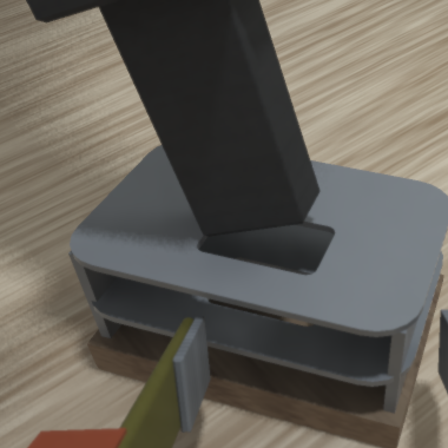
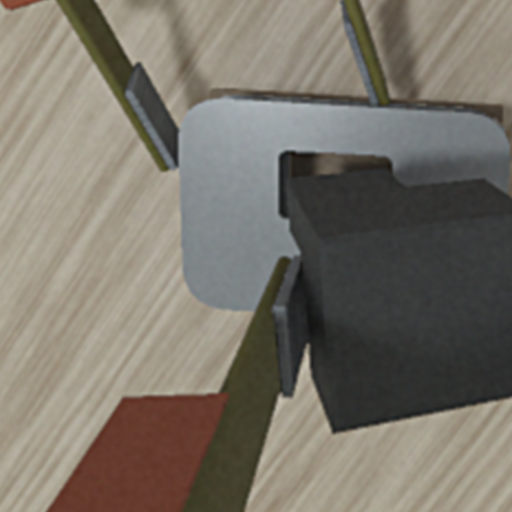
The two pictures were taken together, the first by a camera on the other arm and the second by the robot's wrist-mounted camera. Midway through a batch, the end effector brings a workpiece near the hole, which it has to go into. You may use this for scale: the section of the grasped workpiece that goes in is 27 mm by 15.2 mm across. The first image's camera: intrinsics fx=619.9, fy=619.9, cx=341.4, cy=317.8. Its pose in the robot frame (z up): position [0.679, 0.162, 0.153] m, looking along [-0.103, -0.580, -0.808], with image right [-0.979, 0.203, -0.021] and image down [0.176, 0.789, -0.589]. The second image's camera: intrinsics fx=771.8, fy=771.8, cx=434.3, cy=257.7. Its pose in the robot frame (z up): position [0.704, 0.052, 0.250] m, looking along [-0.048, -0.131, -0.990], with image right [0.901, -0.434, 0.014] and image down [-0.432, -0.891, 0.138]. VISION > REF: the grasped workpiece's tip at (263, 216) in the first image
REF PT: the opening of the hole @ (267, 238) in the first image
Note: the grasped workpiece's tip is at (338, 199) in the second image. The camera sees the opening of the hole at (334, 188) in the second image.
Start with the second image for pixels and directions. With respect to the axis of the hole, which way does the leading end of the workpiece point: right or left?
Left
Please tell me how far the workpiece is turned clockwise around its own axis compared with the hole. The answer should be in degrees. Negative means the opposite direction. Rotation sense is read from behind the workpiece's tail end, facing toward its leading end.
-5
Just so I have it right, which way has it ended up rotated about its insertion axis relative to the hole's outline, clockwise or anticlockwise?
Anticlockwise
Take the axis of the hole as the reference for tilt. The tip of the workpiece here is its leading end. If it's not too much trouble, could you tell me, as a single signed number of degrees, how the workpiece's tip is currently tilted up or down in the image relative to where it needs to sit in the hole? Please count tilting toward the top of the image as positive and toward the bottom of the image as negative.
+6°
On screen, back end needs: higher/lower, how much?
Higher, 6°
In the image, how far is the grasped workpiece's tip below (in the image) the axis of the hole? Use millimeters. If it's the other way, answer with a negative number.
2.3
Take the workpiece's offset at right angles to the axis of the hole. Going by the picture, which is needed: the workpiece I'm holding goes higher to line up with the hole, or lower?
higher
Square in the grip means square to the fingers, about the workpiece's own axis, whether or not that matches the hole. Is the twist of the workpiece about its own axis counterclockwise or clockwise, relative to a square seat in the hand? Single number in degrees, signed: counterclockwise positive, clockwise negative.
0
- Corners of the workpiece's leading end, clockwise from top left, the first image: (228, 210), (318, 196), (303, 224), (208, 237)
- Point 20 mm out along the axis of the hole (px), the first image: (260, 169)
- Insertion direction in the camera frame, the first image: [-0.02, 0.68, 0.73]
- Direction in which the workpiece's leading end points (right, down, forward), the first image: [0.27, 0.78, 0.56]
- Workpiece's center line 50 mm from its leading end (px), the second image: (389, 269)
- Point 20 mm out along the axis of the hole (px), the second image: (325, 202)
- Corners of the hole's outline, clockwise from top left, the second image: (277, 149), (393, 156), (390, 225), (277, 219)
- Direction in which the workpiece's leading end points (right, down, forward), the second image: [-0.33, -0.35, 0.88]
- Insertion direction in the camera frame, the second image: [-0.01, -0.26, 0.96]
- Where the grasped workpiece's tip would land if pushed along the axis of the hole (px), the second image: (340, 196)
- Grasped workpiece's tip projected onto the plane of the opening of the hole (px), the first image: (264, 232)
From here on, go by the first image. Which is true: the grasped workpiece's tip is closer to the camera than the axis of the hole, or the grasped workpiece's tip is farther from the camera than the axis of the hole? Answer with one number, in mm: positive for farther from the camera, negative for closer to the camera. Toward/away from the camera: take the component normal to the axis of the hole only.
2.6
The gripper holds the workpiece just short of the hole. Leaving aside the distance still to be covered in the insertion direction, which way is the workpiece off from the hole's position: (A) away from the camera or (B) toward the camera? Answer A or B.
A
